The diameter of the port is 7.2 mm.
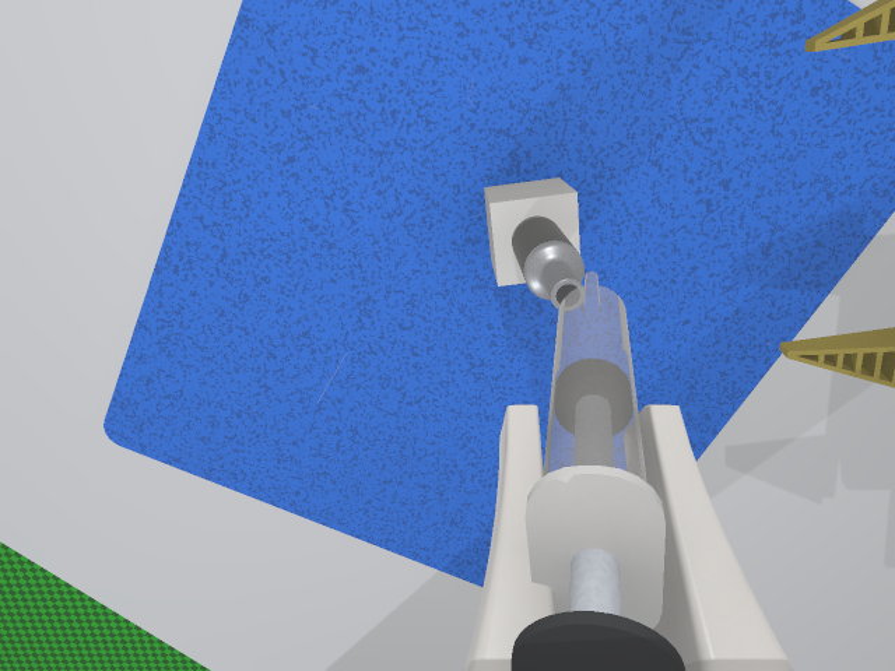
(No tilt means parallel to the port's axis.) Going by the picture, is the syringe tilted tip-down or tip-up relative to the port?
tip-up

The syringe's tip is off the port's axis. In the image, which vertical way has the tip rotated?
Up

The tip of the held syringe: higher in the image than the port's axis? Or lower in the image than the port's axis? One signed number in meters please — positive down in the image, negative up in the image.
-0.0118

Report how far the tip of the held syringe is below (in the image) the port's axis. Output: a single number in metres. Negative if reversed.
-0.0118

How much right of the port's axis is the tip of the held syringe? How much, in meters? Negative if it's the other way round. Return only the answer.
+0.0015

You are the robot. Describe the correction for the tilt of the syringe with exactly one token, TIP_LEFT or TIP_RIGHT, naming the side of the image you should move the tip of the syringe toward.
TIP_LEFT

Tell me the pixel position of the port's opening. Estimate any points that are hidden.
x=568, y=295

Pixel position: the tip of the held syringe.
x=591, y=276

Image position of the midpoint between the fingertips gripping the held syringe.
x=583, y=419

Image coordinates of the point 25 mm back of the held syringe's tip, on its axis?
x=591, y=320

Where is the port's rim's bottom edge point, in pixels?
x=567, y=306

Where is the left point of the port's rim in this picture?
x=556, y=295

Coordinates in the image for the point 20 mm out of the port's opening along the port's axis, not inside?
x=582, y=319

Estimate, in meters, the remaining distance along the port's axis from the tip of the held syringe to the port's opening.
0.0196 m

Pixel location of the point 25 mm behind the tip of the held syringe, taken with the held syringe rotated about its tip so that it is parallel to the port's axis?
x=616, y=310

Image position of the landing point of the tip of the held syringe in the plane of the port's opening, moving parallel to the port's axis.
x=576, y=257
